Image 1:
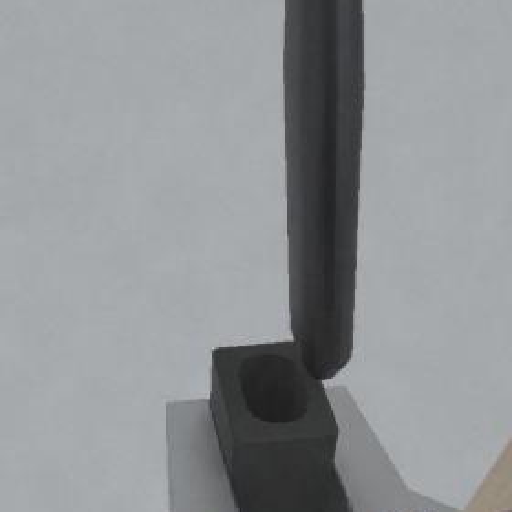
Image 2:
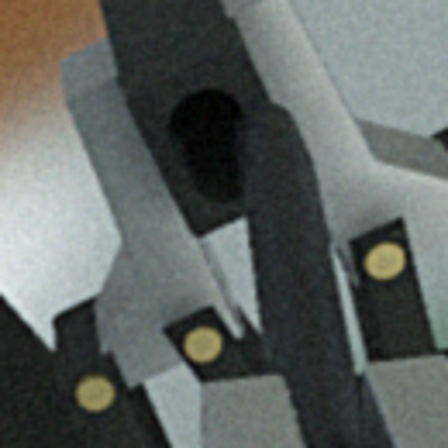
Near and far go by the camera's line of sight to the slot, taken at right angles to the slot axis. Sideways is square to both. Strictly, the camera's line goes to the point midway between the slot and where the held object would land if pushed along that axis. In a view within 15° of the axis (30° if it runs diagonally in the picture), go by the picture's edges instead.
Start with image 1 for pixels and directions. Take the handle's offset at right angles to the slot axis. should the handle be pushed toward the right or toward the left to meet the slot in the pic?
toward the left
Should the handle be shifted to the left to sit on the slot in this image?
Yes
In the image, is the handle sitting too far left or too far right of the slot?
Right
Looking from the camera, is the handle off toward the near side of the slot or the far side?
Far side
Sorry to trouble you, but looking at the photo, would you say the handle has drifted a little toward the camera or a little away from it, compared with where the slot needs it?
away
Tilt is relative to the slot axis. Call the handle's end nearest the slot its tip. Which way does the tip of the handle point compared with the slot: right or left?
Right
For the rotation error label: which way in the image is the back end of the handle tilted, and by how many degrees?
Left, 6°
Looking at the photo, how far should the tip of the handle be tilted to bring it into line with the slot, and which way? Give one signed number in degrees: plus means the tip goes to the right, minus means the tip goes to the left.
-6°
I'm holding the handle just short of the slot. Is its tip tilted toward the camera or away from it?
Away from the camera.
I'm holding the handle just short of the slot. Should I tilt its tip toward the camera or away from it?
Toward the camera.
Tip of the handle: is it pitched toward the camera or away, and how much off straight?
Away, 4°
